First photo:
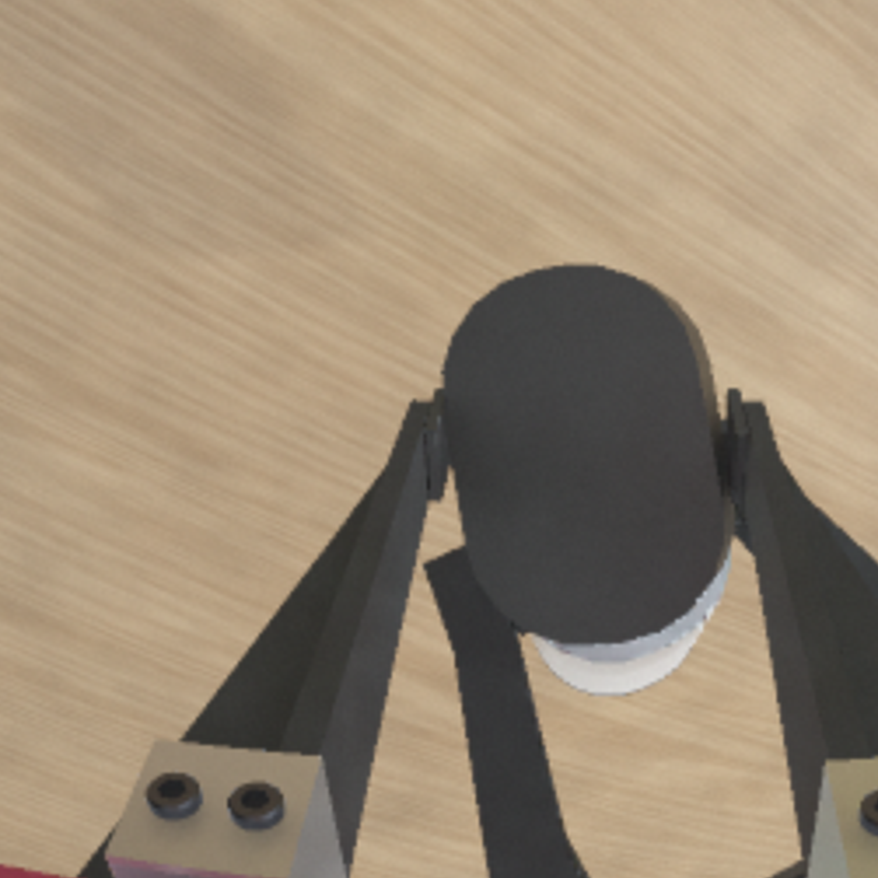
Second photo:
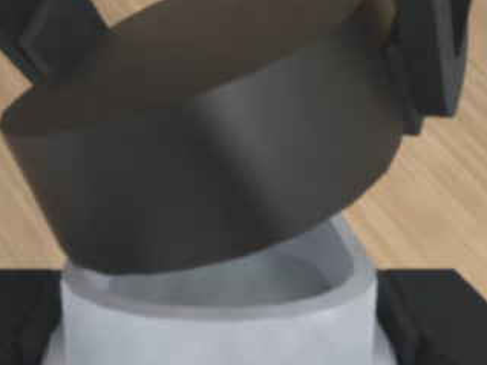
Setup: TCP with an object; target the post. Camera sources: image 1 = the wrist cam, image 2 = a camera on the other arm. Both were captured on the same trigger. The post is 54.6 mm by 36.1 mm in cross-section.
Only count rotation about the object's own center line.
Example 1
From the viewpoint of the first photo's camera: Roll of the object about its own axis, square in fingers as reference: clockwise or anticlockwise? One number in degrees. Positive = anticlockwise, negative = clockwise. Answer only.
10
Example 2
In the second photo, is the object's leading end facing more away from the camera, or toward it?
away
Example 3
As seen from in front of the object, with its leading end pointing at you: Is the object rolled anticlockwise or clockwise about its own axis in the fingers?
clockwise
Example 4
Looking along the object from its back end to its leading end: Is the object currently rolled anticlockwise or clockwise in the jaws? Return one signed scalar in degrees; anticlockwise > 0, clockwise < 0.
10
